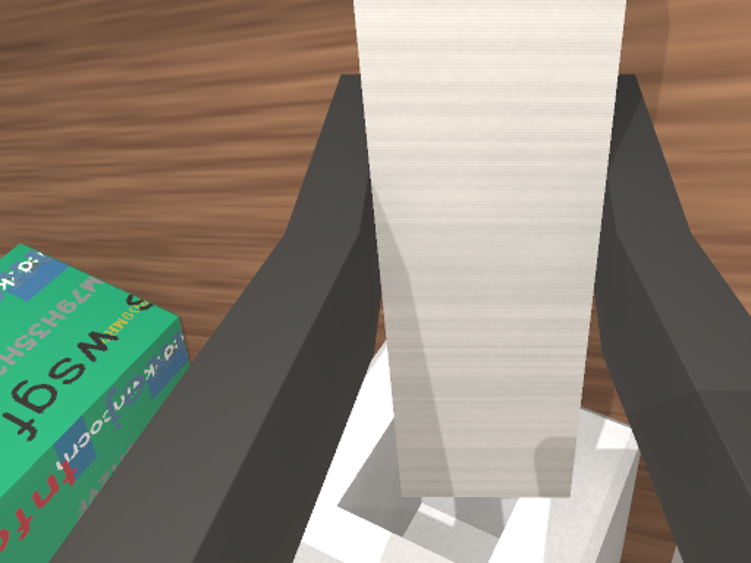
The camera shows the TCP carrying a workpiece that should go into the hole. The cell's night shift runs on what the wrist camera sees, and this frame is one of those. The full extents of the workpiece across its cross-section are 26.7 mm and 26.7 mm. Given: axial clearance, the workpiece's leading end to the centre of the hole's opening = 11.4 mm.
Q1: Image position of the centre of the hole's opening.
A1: (445, 471)
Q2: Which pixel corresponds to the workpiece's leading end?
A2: (486, 423)
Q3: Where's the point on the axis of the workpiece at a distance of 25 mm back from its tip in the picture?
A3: (486, 327)
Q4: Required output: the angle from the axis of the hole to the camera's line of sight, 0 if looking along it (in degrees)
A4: 32
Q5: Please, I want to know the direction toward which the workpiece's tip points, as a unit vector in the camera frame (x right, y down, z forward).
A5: [-0.01, 0.80, 0.60]
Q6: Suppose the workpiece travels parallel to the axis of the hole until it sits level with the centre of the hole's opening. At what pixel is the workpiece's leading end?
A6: (485, 462)
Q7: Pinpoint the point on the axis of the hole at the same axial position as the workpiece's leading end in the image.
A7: (444, 432)
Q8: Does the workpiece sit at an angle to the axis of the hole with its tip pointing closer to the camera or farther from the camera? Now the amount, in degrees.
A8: 1 deg farther
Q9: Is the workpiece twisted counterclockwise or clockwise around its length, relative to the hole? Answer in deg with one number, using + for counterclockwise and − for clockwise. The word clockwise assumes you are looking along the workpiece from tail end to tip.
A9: 25
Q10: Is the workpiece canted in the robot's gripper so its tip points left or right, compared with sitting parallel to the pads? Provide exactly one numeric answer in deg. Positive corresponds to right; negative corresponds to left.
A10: 0
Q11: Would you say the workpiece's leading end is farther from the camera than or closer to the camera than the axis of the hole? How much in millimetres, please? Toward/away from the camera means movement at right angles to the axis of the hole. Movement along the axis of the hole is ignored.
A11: 1.6 mm farther
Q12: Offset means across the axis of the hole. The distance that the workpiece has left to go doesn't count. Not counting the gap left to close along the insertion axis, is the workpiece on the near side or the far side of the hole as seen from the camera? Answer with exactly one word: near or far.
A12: far
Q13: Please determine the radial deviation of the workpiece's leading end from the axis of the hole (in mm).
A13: 7.3
